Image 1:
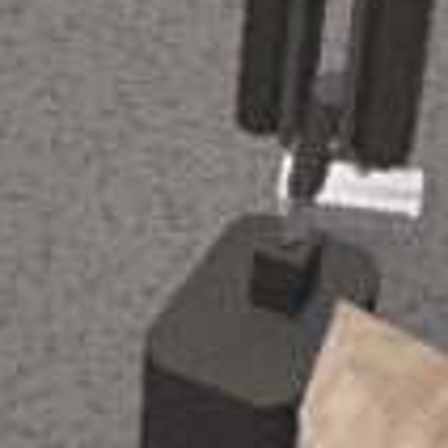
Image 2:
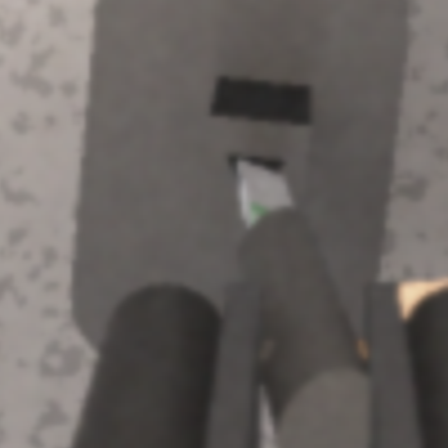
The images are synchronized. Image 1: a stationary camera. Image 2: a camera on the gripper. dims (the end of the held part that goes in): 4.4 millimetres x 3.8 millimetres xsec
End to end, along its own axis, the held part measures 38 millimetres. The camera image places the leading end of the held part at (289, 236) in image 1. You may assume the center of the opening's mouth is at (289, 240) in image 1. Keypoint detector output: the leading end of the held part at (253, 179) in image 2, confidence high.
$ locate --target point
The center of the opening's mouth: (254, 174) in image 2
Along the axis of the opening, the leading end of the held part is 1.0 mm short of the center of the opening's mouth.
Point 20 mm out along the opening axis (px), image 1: (298, 150)
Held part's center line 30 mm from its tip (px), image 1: (325, 120)
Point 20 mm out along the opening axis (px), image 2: (244, 261)
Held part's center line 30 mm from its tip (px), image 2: (308, 360)
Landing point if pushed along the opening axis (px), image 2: (254, 175)
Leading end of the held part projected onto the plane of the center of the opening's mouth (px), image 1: (288, 240)
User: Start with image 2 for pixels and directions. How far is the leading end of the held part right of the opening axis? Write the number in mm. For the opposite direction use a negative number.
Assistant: 0.0
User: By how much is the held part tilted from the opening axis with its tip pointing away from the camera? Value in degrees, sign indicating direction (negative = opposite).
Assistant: -5
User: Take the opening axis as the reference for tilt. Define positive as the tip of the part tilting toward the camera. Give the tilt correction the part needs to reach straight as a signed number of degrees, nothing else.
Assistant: -5
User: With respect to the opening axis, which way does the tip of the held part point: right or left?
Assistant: Left
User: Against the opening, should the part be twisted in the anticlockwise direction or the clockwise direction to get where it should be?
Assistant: anticlockwise
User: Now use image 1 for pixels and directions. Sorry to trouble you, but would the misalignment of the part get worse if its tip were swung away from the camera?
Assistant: Yes
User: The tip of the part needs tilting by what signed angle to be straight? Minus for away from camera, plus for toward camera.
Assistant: +8°
